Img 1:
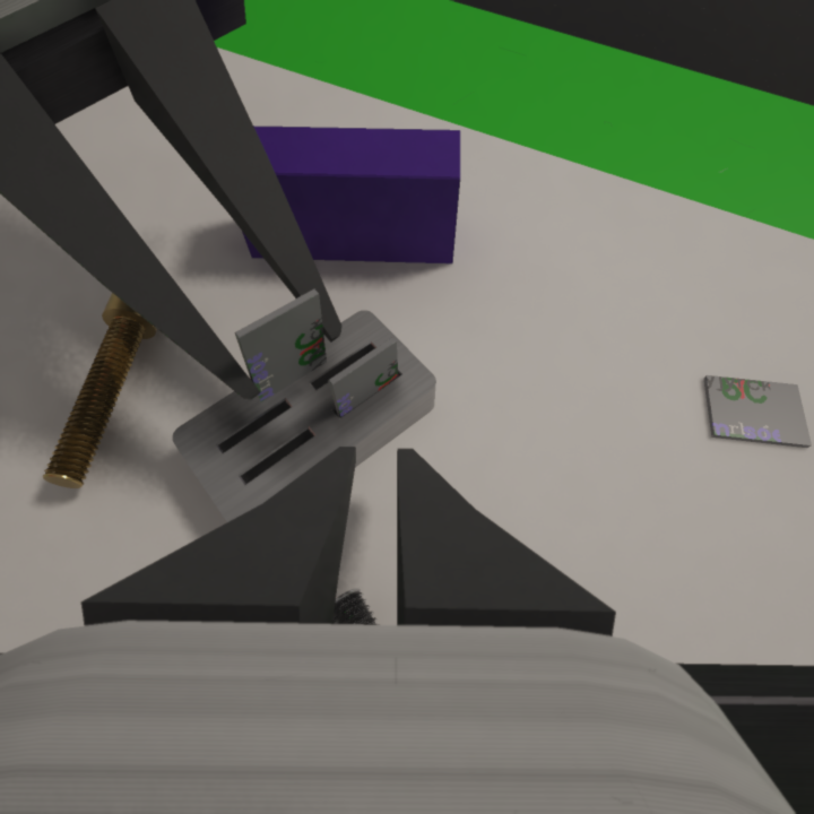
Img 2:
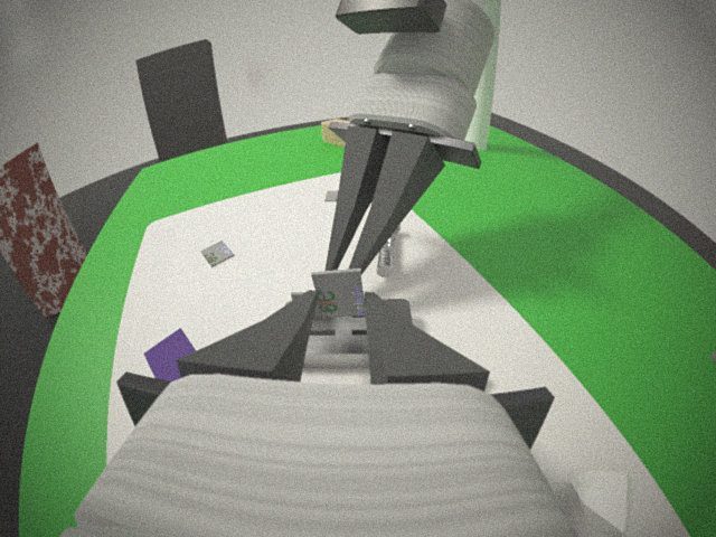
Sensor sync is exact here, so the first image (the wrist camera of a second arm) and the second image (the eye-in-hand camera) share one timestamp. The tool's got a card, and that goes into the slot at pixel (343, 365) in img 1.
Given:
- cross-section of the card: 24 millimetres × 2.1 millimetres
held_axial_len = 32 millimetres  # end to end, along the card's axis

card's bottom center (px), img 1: [292, 379]
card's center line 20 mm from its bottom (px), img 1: [284, 340]
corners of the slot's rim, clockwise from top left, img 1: [310, 382], [370, 342], [376, 348], [316, 389]
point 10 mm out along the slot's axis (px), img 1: [340, 348]
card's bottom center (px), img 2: [344, 315]
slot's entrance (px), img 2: [313, 332]
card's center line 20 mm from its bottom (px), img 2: [339, 289]
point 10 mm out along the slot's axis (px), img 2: [310, 321]
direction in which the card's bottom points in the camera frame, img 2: [0.10, 0.77, 0.63]
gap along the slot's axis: 13.0 mm
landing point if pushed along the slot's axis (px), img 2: [345, 330]
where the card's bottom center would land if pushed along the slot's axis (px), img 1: [300, 400]
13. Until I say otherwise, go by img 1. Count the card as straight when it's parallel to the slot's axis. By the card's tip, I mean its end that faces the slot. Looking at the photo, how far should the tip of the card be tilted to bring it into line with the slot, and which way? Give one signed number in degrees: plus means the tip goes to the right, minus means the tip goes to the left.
4°
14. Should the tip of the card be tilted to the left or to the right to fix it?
The tip should be tilted to the right.
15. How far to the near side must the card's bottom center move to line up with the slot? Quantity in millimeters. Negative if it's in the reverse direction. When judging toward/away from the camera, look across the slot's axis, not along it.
-8.5
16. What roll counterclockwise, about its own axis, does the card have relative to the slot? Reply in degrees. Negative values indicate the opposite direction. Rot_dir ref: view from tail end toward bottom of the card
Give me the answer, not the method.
0
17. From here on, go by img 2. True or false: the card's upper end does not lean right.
true
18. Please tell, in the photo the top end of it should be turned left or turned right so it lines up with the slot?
right
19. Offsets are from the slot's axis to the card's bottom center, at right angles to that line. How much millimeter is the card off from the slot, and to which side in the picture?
18.8 mm to the right
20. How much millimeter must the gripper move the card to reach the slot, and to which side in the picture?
18.8 mm to the left
